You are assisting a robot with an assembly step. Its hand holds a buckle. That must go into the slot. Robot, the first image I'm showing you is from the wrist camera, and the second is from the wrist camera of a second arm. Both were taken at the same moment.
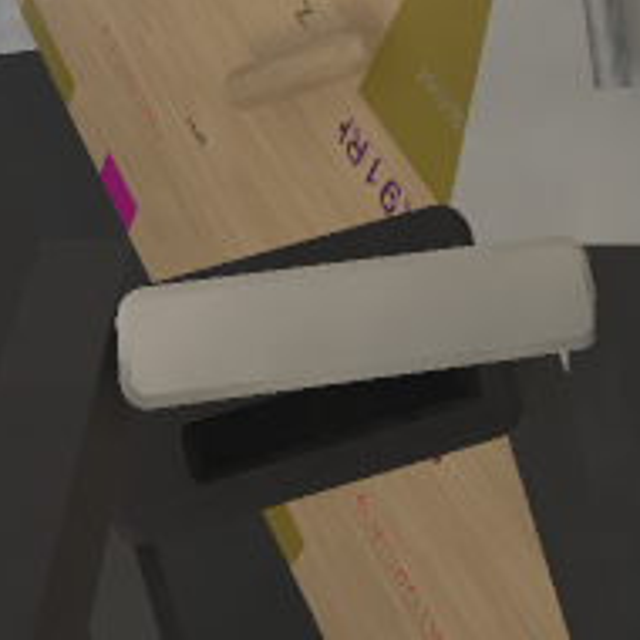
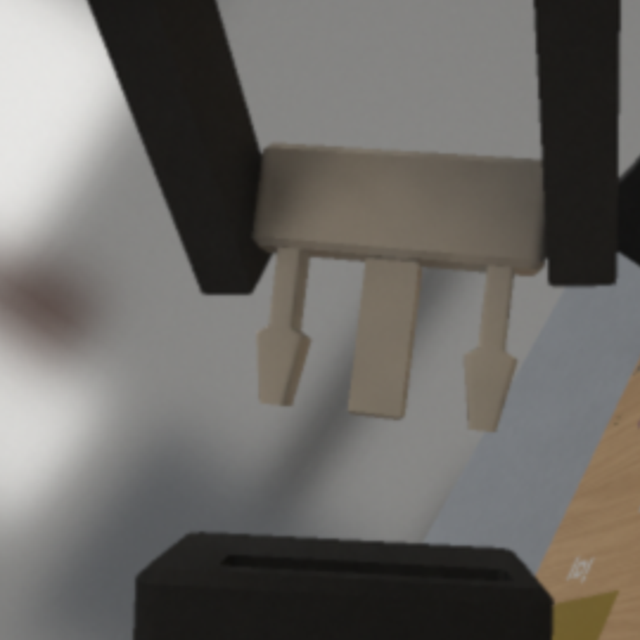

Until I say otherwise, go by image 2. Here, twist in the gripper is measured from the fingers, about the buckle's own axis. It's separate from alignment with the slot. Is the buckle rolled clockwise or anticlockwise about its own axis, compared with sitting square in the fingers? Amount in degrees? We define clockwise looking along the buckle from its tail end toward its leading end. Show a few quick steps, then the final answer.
Across its leading end, its midline runs from (263, 402) to (495, 431)
Square in the fingers, that would run from (268, 402) to (494, 432)
So it's rolled about 8° anticlockwise
Final answer: anticlockwise, 8 degrees
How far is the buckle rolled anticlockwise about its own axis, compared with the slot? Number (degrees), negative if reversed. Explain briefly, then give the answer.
Across its leading end, its midline runs from (263, 402) to (495, 431)
Matched to the slot, that would run from (260, 403) to (494, 431)
So it's rolled about 8° clockwise
Final answer: -8
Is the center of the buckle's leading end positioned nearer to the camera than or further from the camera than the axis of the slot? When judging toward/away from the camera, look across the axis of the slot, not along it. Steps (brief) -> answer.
Leading end at (376, 416), slot at (365, 567)
Gap along the axis ≈ 19.4 mm
Pushed straight in, it lands at (370, 555)
Its miss has a component of 12.7 px further from the camera
Scale that way ≈ 1.57 px/mm
Offset = 12.7 / 1.57 = 8.1 mm
Final answer: further
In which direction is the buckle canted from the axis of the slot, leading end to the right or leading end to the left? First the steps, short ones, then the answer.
Leading end at (376, 416)
30 mm back along its center line: (401, 205)
If it were straight, that would be at (385, 204)
The difference has a component of 16.2 px to the right
At about 7.14 px/mm, that's 16.2 / 7.14 = 2.3 mm
Its tail end leans asin(2.3 / 30) = 4° that way, so its leading end points to the left
Final answer: left
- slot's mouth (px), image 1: (332, 412)
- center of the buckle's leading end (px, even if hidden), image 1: (323, 337)
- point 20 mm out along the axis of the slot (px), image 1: (337, 418)
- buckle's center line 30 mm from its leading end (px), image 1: (354, 322)
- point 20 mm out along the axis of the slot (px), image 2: (371, 414)
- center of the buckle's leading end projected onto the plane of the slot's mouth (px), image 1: (321, 342)
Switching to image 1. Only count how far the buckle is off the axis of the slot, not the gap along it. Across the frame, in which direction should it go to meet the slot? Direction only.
right
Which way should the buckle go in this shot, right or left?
It should go right.
